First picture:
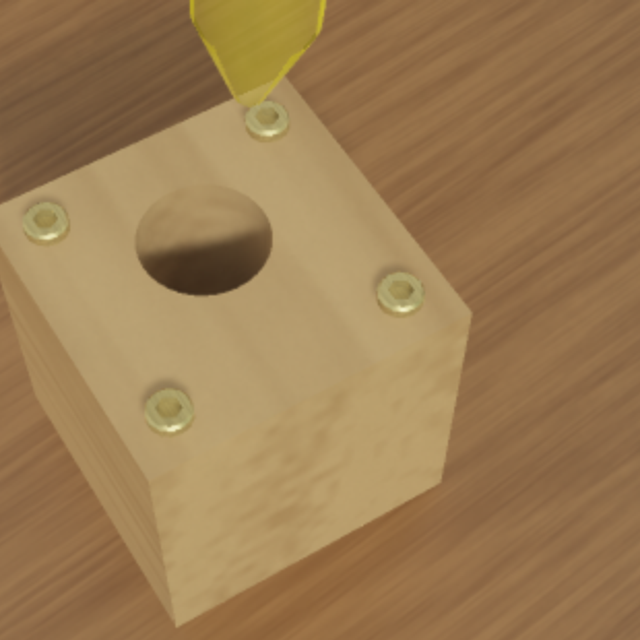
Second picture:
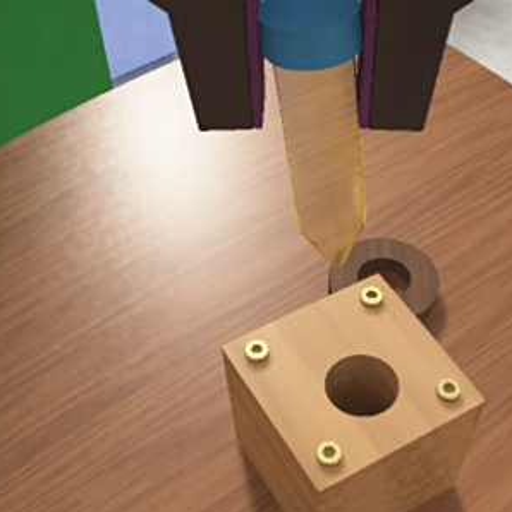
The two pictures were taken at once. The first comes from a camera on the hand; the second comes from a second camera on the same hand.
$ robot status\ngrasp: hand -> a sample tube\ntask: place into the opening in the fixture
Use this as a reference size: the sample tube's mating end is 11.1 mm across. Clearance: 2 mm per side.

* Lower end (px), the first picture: (248, 94)
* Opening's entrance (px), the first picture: (203, 239)
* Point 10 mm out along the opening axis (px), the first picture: (198, 179)
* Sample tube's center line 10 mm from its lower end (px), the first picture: (256, 10)
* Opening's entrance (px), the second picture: (362, 385)
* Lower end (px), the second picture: (335, 260)
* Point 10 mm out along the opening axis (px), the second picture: (365, 356)
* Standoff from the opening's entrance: 29.5 mm
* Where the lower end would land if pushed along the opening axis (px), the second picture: (332, 358)
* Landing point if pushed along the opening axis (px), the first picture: (257, 288)
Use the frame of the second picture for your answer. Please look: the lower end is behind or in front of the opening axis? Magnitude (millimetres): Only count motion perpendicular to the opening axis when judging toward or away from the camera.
Behind, 6.0 mm
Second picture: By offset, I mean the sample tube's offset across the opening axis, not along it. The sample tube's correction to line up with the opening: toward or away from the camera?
Toward
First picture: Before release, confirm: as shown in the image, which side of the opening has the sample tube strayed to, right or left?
Right
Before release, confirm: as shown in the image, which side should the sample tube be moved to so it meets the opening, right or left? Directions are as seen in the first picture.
Left
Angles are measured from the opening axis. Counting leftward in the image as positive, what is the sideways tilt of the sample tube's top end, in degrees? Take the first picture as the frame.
-5°
